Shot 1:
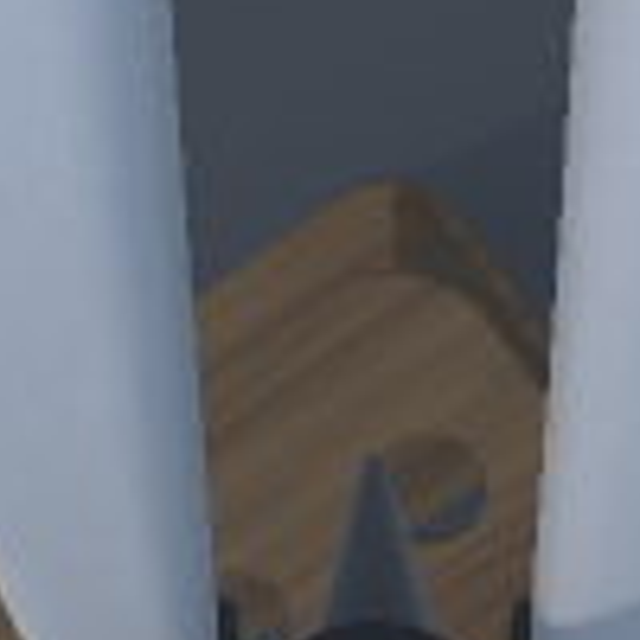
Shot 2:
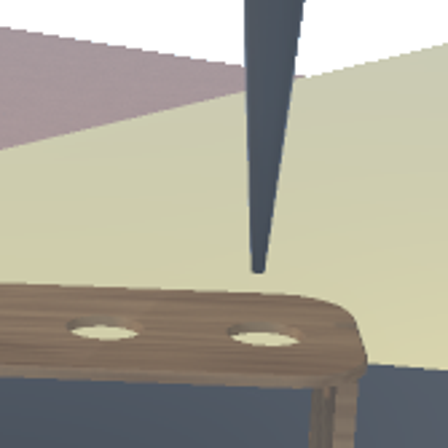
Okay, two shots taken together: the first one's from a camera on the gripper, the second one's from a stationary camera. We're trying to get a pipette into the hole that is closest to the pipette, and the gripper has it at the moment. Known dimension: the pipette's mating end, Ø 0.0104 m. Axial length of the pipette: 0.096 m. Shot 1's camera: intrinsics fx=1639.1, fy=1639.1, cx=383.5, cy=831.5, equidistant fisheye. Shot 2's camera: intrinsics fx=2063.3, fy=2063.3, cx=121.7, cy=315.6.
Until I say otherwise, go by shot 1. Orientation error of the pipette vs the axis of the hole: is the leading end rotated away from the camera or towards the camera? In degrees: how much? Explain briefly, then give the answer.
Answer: If it were straight, the pipette would be seen about 19° from end-on
It's seen about 19° from end-on
Its tail end leans 19 - 19 = 0°
Answer: 0°
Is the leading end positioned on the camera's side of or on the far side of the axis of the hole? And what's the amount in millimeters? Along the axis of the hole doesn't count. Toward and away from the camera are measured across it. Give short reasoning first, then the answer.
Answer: Shot 1: leading end at (373, 463), hole at (428, 489)
Shot 2: leading end at (257, 271), hole at (265, 333)
Let g be the gap along the axis, d the offset away from shot 1's camera, and s the offset to the right in shot 1
s ≈ -4.9 mm
In shot 1 it looks -2.7 mm out along the axis: 0.35 g + 0.94 d + 0.04 s = -2.7
In shot 2 it looks 9.1 mm out along the axis: 0.95 g - 0.26 d - 0.15 s = 9.1
Solving: g = 7.3 mm, d = -5.4 mm
Answer: 5.4 mm to the camera's side
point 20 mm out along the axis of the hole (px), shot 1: (436, 572)
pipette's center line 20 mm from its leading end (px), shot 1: (373, 548)
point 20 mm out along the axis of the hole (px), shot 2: (273, 200)
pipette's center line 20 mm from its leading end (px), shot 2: (265, 139)
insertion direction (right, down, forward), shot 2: [-0.04, 0.95, 0.29]
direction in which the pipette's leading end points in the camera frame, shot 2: [-0.04, 0.95, 0.29]
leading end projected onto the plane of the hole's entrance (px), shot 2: (254, 318)
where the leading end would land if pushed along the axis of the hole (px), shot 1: (373, 438)
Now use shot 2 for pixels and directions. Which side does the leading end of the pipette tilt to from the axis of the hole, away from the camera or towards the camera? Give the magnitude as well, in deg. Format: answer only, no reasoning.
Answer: 0°
